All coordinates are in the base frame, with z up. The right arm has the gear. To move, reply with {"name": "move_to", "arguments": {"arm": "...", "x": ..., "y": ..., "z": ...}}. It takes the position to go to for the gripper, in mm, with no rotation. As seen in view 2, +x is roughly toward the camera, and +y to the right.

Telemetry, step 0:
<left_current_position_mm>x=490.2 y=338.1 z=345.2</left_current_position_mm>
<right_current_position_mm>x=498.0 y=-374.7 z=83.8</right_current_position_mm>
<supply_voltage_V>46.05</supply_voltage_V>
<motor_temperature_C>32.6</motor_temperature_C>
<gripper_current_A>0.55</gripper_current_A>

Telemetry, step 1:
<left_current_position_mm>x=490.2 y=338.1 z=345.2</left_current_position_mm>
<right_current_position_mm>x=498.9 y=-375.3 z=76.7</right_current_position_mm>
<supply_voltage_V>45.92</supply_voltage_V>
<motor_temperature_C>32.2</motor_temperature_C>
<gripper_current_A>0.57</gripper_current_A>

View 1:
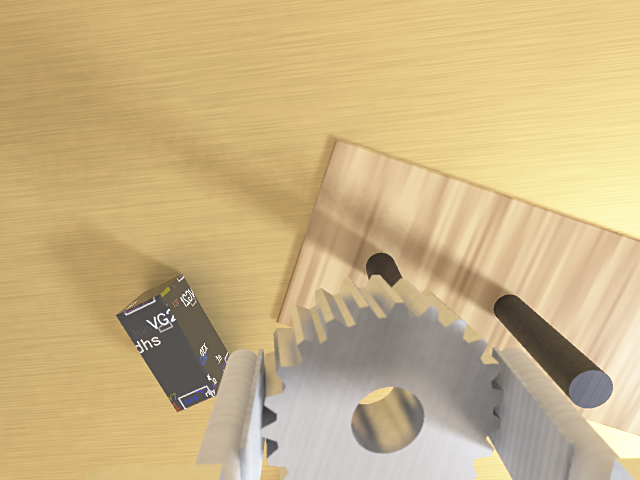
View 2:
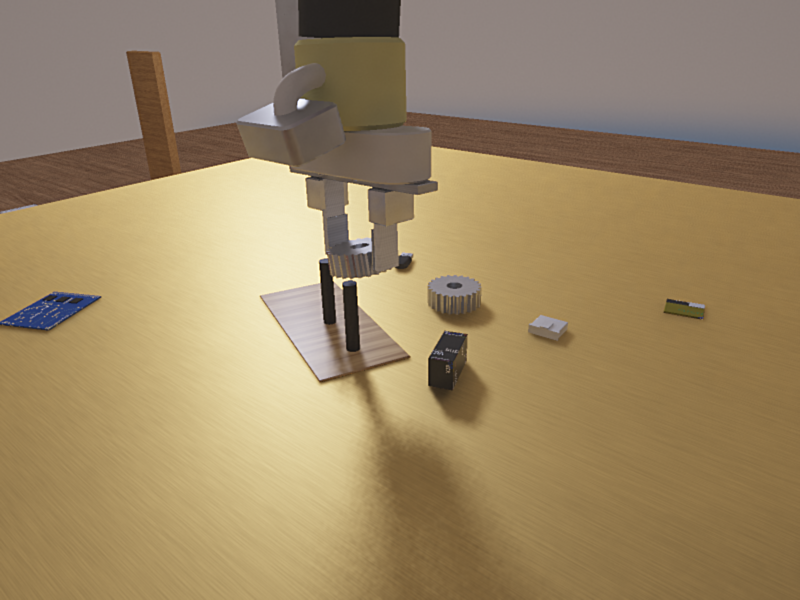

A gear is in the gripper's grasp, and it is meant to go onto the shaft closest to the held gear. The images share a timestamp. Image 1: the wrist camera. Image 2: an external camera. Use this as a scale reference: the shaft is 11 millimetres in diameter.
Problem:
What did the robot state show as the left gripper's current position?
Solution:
x=490.2 y=338.1 z=345.2

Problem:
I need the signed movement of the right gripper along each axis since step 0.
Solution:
x=0.9 y=-0.6 z=-7.1

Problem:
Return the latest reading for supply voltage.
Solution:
45.92 V
